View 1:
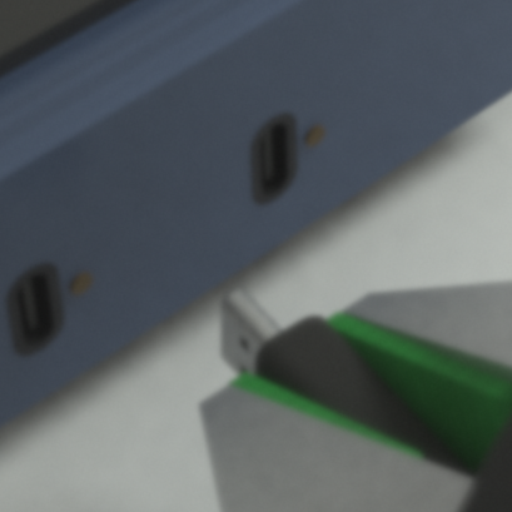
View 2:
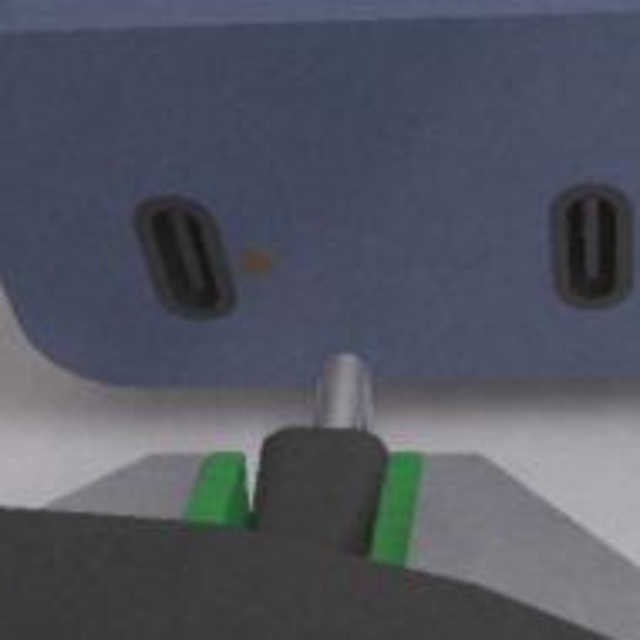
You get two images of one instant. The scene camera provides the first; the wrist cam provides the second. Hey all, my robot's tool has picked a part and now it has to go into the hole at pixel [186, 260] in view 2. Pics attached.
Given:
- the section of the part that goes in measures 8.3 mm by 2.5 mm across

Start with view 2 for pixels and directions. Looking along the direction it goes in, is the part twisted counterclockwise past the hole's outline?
No.
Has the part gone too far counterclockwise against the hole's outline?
No
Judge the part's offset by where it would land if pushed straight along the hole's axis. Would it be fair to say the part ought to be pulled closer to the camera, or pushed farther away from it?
pushed
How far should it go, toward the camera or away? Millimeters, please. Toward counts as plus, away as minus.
-3.3 mm
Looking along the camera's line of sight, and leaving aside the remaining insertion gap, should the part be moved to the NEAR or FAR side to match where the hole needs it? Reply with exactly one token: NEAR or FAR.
FAR
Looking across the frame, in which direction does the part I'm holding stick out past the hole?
To the right.
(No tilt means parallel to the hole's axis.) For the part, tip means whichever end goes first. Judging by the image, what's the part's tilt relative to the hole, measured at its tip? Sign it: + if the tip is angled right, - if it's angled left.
2°
